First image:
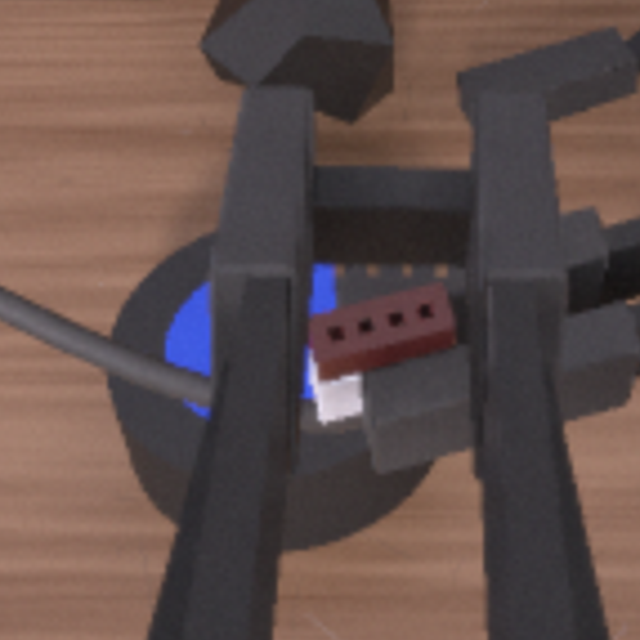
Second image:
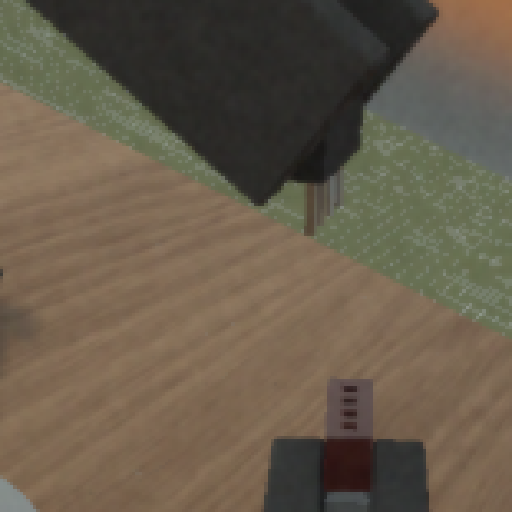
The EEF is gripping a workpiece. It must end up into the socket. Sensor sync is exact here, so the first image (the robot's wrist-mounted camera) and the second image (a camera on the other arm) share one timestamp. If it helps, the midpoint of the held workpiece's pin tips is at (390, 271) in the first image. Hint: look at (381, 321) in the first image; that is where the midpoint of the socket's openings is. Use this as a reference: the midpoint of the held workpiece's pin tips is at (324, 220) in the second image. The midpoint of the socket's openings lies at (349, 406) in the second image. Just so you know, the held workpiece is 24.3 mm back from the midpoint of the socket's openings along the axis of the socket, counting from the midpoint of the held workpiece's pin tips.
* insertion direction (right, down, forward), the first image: [-0.08, 0.46, 0.88]
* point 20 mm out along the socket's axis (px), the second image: (353, 255)
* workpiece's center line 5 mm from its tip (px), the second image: (324, 178)
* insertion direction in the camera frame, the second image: [-0.05, 0.89, 0.45]
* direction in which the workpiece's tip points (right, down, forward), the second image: [-0.05, 0.89, 0.45]
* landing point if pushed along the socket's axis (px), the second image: (321, 405)
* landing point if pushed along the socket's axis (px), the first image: (388, 350)

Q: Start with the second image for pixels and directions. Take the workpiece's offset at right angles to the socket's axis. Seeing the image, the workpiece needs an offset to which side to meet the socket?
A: The right

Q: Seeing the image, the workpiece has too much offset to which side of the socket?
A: The left

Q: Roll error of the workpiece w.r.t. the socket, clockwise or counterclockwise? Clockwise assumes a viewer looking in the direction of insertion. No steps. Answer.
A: clockwise

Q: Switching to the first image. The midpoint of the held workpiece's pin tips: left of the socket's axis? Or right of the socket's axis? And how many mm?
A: right, 0.9 mm
